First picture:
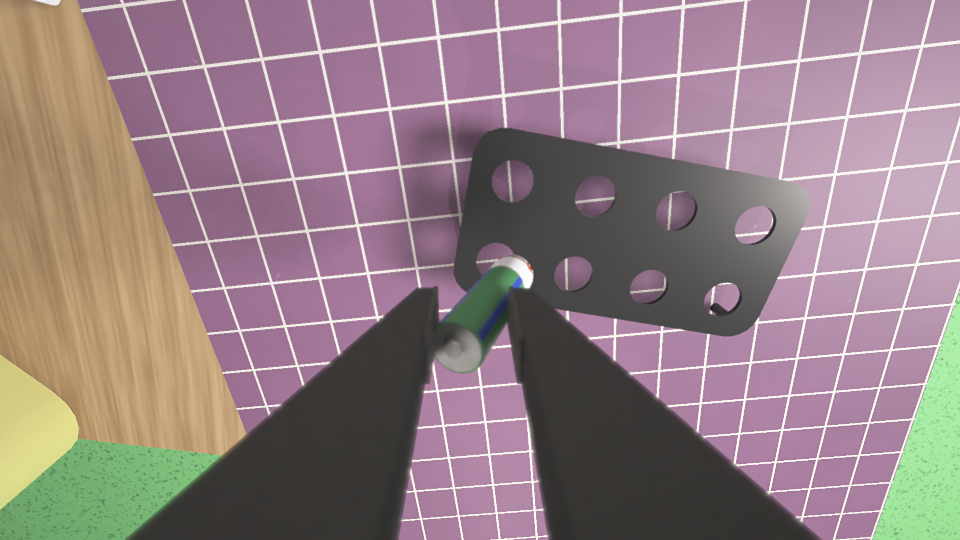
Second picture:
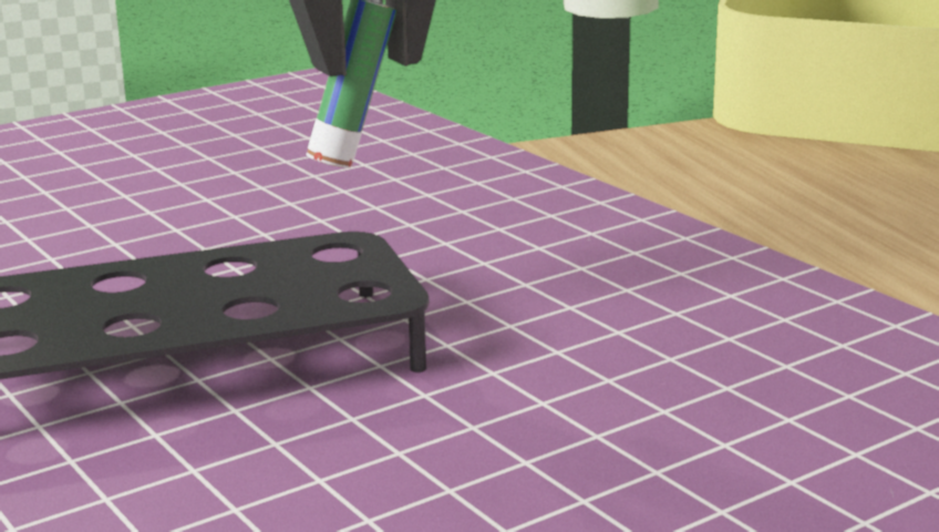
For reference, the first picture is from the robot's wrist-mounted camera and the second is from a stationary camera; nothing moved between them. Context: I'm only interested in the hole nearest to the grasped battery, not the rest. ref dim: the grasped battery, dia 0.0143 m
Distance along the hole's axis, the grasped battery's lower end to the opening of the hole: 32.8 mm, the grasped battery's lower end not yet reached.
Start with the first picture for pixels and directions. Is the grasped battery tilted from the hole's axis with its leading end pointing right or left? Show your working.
Leading end at (512, 273)
50 mm back along its center line: (455, 348)
If it were straight, that would be at (532, 353)
The difference has a component of 75.3 px left
At about 4.29 px/mm, that's 75.3 / 4.29 = 17.6 mm
Its tail end leans asin(17.6 / 50) = 21° that way, so its leading end points right
Answer: right
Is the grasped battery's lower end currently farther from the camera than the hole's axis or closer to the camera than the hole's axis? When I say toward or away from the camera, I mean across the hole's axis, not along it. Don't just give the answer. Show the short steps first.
The first picture: leading end at (512, 273), hole at (495, 261)
The second picture: leading end at (328, 161), hole at (336, 252)
Let g be the gap along the axis, d the offset away from the first picture's camera, and s the offset to the right in the first picture
s ≈ 5.4 mm
In the first picture it looks 5.1 mm out along the axis: 0.34 g + 0.94 d - 0.04 s = 5.1
In the second picture it looks 27.6 mm out along the axis: 0.93 g + 0.3 d - 0.21 s = 27.6
Solving: g = 32.9 mm, d = -6.2 mm
Answer: closer
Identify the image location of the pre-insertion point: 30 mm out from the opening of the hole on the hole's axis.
(500, 289)
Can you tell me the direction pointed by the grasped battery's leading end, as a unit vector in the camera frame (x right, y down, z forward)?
[0.36, -0.35, 0.87]
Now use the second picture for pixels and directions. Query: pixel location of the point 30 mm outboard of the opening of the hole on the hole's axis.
(332, 162)
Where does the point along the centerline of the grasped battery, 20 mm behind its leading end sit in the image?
(346, 98)
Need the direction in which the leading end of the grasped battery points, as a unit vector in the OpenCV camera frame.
[-0.29, 0.94, 0.18]
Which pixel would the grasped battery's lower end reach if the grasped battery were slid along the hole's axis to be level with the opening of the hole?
(334, 261)
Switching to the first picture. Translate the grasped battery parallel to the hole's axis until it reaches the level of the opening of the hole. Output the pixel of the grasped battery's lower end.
(505, 245)
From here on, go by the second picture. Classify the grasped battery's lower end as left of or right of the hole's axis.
left
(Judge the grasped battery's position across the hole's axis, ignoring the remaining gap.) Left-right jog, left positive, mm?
-1.0 mm
